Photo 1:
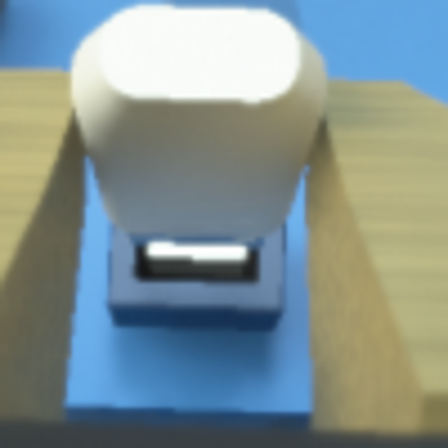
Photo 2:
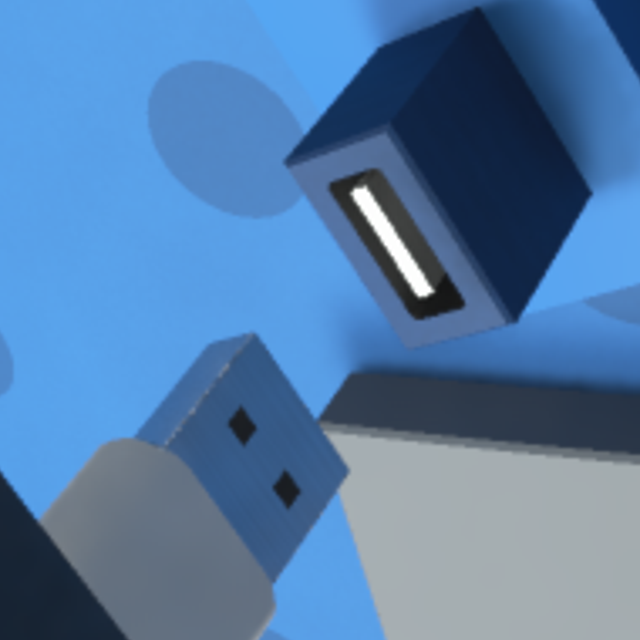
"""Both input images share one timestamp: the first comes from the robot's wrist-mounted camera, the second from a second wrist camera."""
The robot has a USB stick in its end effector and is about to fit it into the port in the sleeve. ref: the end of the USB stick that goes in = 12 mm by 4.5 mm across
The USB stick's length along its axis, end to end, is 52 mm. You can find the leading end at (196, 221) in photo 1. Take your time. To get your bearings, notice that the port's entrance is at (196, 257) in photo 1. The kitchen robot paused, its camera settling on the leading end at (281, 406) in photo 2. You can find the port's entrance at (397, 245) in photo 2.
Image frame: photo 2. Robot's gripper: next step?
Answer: It's lined up and straight, so push it straight in.

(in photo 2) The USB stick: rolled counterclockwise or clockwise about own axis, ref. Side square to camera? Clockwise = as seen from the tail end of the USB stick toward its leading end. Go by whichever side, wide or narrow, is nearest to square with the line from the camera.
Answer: Clockwise

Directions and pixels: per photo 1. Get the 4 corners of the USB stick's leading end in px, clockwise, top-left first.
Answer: (130, 194), (264, 198), (263, 248), (128, 244)

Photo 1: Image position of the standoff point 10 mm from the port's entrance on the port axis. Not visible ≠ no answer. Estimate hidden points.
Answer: (197, 239)

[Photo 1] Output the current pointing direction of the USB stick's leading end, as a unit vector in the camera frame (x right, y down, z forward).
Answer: [0.04, 0.23, 0.97]

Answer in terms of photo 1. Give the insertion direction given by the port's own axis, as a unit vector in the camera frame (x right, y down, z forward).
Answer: [0.04, 0.24, 0.97]

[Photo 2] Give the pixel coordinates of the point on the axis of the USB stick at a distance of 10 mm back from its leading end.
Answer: (206, 508)

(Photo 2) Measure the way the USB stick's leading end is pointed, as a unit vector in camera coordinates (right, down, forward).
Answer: [0.55, -0.52, 0.65]

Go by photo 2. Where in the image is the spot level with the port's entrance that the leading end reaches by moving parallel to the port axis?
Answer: (395, 248)

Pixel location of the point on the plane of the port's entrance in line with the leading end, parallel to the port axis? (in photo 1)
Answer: (195, 255)
